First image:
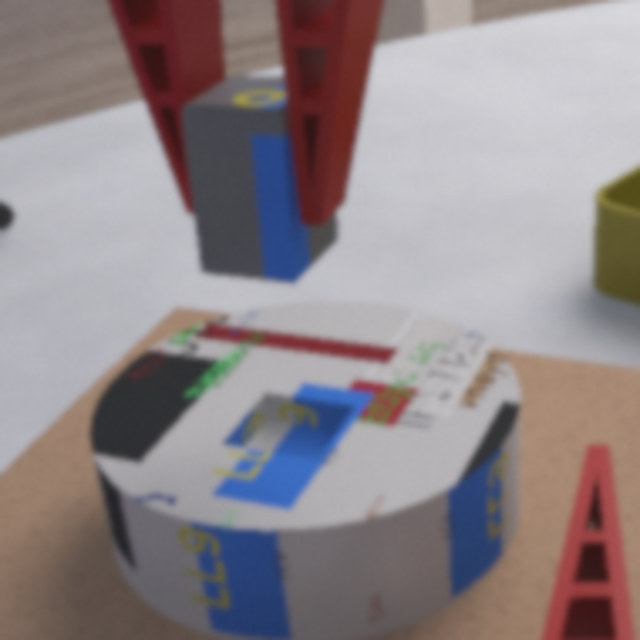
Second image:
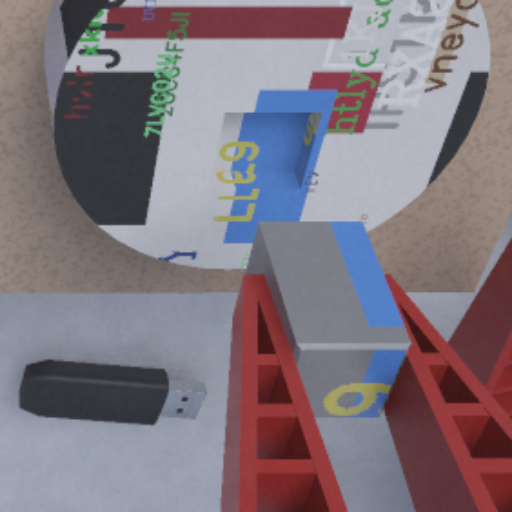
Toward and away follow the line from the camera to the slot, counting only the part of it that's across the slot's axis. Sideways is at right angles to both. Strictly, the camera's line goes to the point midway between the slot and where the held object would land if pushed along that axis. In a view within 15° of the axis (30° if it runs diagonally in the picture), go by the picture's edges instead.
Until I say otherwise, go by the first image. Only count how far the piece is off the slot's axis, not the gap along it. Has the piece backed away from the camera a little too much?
Yes
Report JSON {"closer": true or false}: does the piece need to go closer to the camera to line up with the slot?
{"closer": true}
